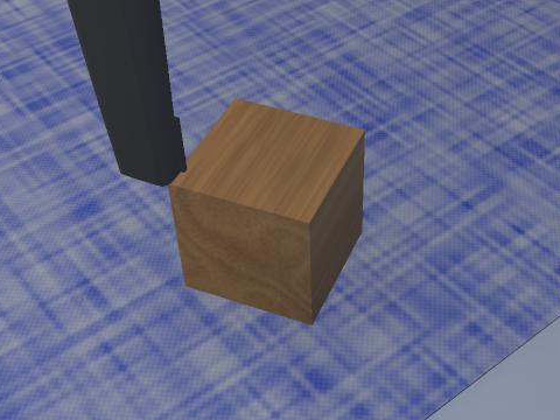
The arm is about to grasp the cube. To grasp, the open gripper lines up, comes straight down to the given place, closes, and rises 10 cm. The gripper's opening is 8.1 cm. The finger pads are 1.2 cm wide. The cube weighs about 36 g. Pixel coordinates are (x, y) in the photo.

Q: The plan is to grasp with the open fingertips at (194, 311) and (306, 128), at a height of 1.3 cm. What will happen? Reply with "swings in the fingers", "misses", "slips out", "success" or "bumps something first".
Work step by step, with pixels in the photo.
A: Way in: clear.
The fingers overlap it by 2.6 cm from their tips.
Width at the pads: 3.9 cm
Once gripped, the pads press on it head-on.
Weight: about 36 g
Center of mass: (273, 209), 0.8 cm horizontally from the middle of where it's gripped
The pads can hold that.
Answer: success
